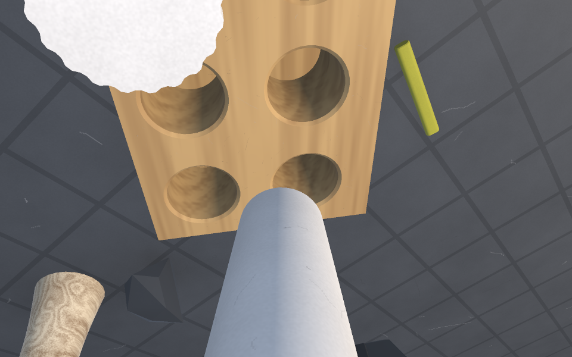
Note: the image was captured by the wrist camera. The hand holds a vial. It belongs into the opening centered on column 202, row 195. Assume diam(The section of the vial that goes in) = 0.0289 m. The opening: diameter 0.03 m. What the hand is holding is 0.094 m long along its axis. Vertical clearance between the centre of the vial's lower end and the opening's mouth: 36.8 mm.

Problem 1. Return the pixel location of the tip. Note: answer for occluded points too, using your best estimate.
[281, 225]

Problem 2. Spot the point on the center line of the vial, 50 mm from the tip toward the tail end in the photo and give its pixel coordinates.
[281, 316]

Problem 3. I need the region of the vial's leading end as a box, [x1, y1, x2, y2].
[244, 190, 318, 259]

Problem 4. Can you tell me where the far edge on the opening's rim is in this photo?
[206, 220]

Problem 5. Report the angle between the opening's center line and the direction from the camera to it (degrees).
40 degrees

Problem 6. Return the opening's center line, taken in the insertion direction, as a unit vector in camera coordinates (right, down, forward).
[-0.15, -0.60, 0.78]

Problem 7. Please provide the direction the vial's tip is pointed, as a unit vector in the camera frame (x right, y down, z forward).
[0.00, -0.29, 0.96]

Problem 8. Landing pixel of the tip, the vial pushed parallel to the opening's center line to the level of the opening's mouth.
[268, 164]

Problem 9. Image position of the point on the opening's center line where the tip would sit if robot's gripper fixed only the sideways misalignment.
[202, 261]

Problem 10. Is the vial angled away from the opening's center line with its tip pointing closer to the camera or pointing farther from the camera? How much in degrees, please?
farther, 21 degrees

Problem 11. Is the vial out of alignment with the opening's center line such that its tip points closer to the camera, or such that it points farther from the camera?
farther

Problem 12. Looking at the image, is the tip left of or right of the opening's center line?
right

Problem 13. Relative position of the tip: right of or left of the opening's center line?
right

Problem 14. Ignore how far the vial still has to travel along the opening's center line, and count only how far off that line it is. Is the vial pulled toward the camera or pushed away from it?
pulled

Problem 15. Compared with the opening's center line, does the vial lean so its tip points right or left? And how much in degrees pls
right, 8 degrees

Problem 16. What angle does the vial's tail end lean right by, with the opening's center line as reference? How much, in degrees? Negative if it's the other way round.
-8
